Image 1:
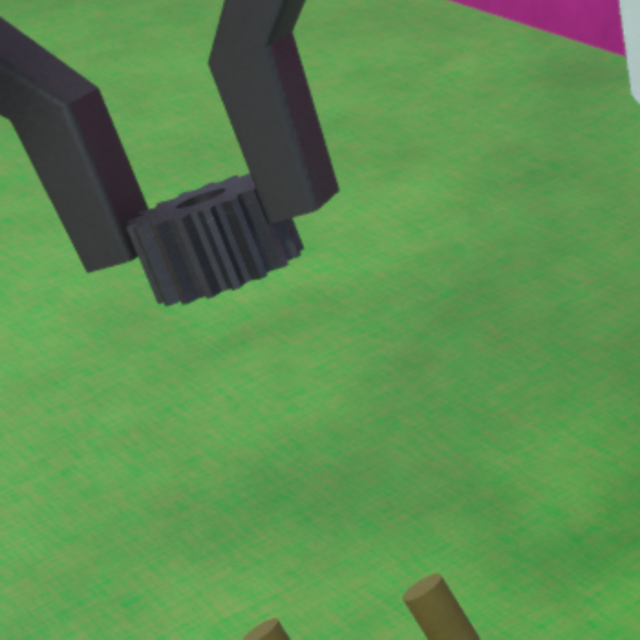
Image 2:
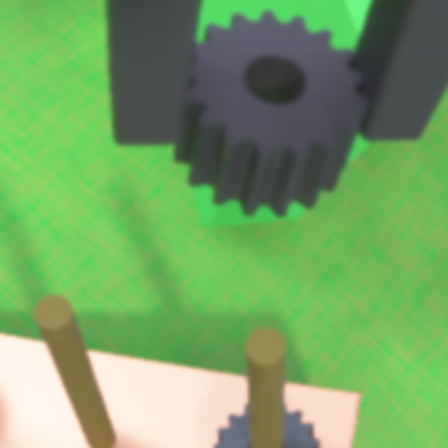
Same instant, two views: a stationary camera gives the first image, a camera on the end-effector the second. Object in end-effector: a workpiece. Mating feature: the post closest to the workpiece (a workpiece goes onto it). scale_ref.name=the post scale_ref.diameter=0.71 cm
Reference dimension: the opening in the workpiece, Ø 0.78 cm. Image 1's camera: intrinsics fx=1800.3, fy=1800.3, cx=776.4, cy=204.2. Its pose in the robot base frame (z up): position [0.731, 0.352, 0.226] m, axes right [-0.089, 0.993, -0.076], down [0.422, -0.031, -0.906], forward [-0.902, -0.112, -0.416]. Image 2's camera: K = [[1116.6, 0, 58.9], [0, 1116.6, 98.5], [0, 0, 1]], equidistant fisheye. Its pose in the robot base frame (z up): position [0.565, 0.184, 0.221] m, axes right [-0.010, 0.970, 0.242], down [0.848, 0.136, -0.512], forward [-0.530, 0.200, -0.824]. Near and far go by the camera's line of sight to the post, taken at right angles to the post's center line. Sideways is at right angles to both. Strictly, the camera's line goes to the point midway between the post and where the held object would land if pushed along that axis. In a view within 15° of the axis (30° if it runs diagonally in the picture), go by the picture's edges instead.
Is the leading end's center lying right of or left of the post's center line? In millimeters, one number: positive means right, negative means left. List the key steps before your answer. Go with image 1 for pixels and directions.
Leading end at [231, 274], post at [421, 587]
Gap along the axis ≈ 58.5 mm
Pushed straight on, it lands at [423, 584]
Its miss has a component of 3.0 px right
Scale that way ≈ 6.48 px/mm
Offset = 3.0 / 6.48 = 0.5 mm
Final answer: +0.5
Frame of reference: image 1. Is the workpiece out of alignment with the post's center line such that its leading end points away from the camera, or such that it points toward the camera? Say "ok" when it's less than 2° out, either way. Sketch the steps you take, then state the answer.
If it were straight, the workpiece would be seen about 83° from end-on
It's seen about 78° from end-on
Its rear end leans 83 - 78 = 5° toward the camera, so its leading end points away from the camera
Final answer: Away
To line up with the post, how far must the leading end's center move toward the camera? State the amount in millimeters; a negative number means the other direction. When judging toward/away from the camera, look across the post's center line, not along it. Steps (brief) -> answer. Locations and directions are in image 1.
Image 1: leading end at [231, 274], post at [421, 587]
Image 2: leading end at [259, 143], post at [265, 346]
Let g be the gap along the axis, d the offset away from image 1's camera, and s the offset to the right in image 1
s ≈ 0.5 mm
In image 1 it looks 55.8 mm out along the axis: 0.95 g + 0.31 d = 55.8
In image 2 it looks 25.8 mm out along the axis: 0.43 g + 0.74 d + 0.52 s = 25.8
Solving: g = 58.6 mm, d = 0.5 mm
Final answer: +0.5
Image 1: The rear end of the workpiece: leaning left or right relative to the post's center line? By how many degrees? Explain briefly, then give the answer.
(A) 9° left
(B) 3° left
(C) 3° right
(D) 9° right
Leading end at [231, 274]
10 mm back along its center line: [207, 214]
If it were straight, that would be at [196, 218]
The difference has a component of 11.3 px right
At about 6.85 px/mm, that's 11.3 / 6.85 = 1.6 mm
Its rear end leans asin(1.6 / 10) = 9° that way, so its leading end points left
Final answer: D
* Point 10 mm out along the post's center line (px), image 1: [390, 536]
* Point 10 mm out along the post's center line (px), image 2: [265, 320]
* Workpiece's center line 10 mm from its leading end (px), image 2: [271, 93]
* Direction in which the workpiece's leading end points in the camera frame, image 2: [-0.02, 0.63, 0.77]
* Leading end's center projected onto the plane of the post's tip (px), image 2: [265, 341]
